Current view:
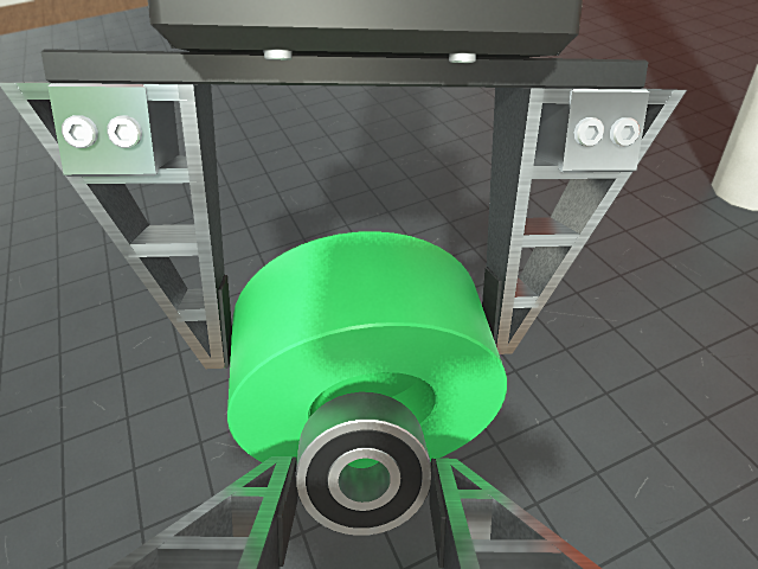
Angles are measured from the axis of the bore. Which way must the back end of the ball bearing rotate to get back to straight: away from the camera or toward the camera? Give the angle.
Away from the camera, 28°

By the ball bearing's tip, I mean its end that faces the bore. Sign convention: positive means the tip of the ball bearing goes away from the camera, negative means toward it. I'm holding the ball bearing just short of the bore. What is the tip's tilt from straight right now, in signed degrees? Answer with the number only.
28

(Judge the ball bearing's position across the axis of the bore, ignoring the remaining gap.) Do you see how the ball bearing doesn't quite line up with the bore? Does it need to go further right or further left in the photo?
It needs to go further right.

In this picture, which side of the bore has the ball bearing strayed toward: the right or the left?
It has strayed toward the left.

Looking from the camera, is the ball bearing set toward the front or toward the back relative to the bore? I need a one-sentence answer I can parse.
It is set toward the back.

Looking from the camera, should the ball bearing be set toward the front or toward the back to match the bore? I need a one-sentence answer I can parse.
It should be set toward the front.
